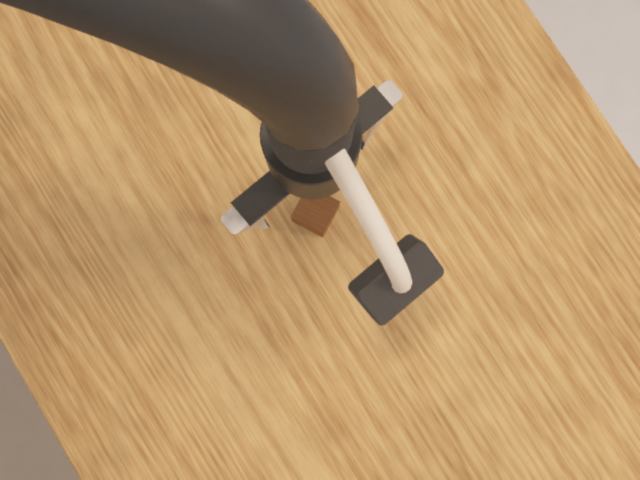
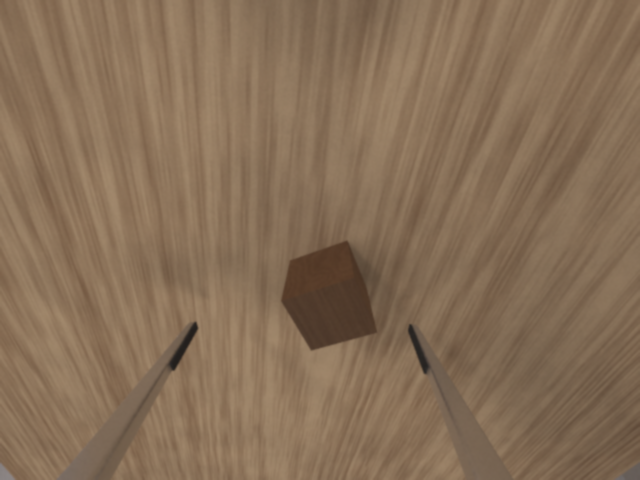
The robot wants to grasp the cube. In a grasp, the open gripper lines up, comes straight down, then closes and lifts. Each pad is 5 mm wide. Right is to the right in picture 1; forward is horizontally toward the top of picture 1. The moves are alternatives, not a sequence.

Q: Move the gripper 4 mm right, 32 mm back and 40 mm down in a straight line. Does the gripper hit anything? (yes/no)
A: yes

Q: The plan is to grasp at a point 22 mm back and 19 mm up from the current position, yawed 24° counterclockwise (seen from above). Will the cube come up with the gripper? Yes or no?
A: No

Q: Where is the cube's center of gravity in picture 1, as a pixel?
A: (315, 211)

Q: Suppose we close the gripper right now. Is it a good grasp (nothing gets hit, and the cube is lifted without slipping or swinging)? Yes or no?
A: No

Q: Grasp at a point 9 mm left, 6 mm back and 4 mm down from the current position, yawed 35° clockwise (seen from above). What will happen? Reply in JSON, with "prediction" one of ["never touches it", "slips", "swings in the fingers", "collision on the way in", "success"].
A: {"prediction": "slips"}

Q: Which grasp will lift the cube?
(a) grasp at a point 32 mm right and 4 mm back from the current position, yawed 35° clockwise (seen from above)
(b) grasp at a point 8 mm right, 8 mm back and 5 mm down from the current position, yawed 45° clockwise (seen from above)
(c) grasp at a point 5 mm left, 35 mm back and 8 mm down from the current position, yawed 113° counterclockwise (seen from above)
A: (c)

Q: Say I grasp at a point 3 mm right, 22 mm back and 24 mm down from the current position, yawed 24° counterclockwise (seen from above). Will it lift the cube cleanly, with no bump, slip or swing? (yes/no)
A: no
